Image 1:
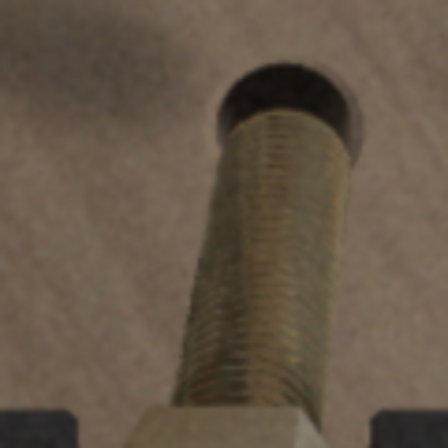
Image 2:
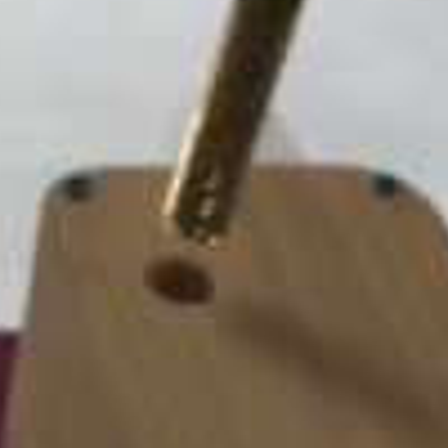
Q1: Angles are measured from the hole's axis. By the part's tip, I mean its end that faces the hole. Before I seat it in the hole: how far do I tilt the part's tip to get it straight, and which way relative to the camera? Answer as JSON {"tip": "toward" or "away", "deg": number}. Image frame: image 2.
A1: {"tip": "away", "deg": 7}

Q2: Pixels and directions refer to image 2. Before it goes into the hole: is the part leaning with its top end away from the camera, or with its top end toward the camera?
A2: away

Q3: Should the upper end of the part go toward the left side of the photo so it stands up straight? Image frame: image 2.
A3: Yes
